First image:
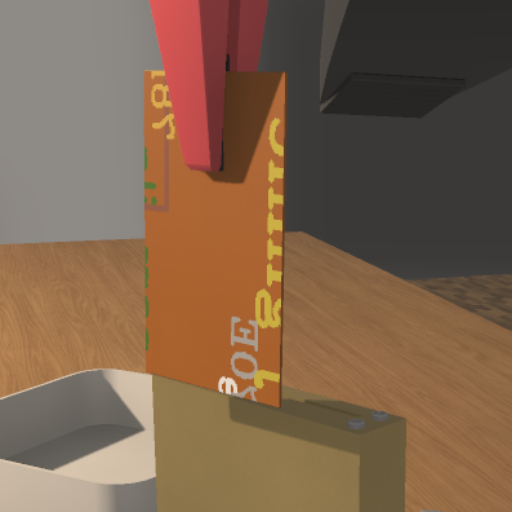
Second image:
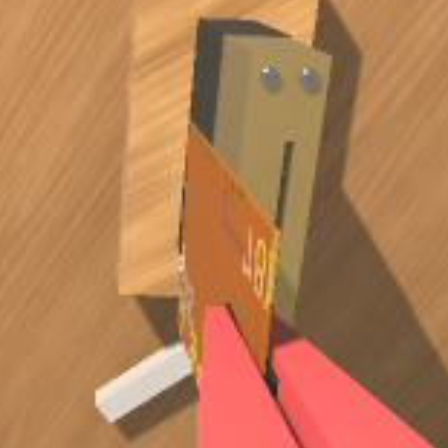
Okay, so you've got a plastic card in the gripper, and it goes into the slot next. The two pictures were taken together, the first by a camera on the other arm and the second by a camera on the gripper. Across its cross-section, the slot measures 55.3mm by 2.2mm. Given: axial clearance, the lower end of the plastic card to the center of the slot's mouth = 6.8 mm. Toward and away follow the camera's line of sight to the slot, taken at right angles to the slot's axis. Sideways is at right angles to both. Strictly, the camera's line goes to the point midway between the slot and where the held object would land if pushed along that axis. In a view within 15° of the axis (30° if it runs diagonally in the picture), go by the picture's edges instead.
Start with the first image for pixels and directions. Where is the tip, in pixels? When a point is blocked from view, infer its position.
(210, 389)

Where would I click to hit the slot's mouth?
(289, 397)

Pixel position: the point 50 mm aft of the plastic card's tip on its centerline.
(210, 209)

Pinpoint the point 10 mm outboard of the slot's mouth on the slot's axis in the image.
(289, 364)

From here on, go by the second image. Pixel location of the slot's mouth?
(276, 244)

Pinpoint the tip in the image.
(184, 227)

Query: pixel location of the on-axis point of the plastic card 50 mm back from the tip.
(220, 304)

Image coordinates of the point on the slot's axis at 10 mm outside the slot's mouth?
(284, 257)

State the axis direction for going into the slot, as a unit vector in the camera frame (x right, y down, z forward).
[0.02, -0.37, 0.93]

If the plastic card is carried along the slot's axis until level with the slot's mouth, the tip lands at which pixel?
(182, 220)

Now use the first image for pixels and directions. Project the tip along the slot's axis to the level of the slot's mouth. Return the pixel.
(210, 412)

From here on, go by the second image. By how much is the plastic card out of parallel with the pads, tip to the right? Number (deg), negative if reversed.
-2

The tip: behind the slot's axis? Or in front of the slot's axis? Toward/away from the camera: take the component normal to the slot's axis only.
In front

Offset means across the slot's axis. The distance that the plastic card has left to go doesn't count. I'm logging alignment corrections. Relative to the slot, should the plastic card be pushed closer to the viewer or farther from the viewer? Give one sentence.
It should be pushed farther from the viewer.

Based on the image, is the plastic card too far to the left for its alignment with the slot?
Yes

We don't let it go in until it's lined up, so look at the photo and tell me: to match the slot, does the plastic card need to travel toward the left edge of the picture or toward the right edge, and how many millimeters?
Toward the right edge, 19.2 mm
